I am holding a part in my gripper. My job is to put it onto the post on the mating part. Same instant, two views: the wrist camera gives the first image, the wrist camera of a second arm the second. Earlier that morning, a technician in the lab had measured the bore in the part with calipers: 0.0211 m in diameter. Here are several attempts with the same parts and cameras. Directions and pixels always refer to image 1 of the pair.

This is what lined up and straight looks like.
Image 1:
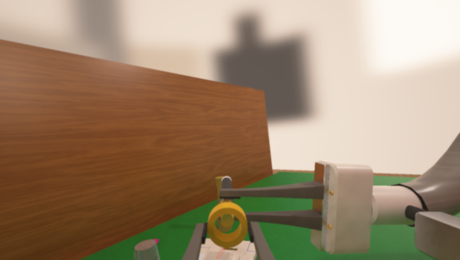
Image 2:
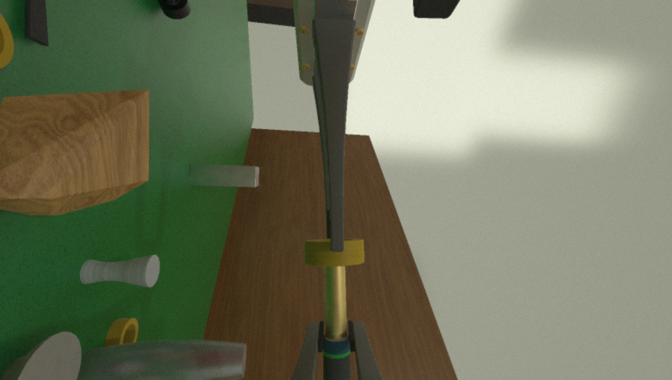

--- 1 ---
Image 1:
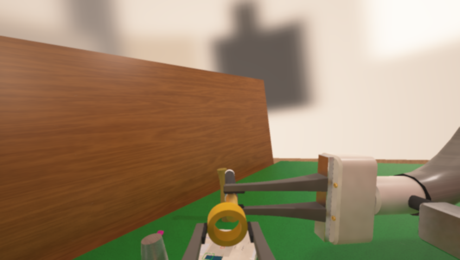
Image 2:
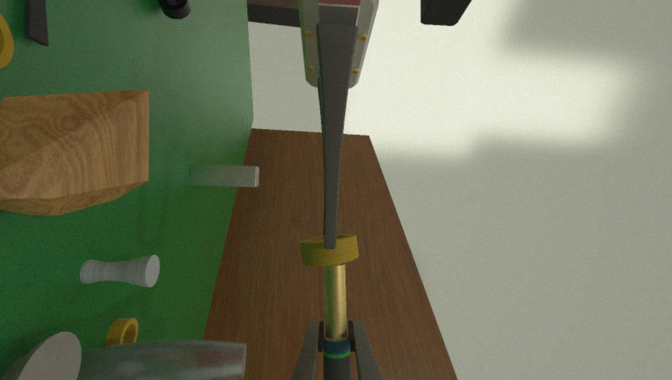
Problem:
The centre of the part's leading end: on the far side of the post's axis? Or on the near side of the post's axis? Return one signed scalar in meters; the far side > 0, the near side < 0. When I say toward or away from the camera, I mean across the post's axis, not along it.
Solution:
0.0019

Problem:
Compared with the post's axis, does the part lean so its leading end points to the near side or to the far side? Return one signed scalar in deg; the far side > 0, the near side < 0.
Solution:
-6

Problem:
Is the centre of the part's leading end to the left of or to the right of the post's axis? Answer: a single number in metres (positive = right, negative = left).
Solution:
-0.0053

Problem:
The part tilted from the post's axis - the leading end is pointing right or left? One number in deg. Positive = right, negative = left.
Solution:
-4
